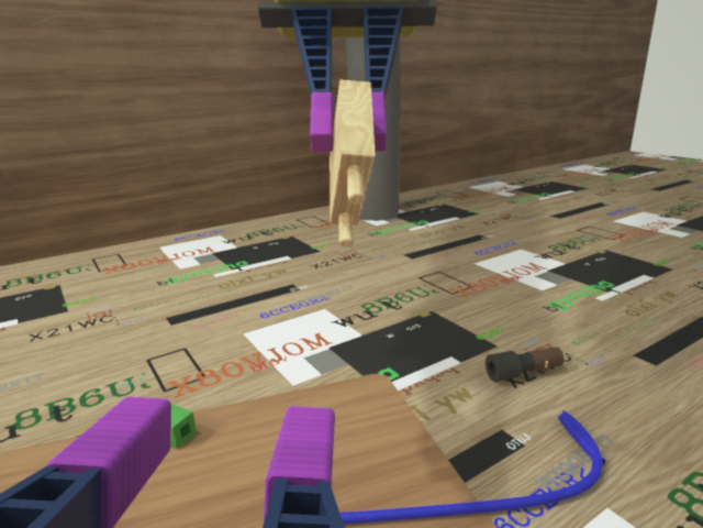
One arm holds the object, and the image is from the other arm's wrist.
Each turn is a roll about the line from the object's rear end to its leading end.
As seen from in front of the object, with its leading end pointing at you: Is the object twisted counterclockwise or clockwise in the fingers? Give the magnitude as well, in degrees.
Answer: 8° clockwise

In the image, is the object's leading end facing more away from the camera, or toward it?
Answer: Toward

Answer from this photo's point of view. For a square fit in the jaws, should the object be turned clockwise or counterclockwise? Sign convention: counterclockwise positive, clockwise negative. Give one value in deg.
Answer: 8
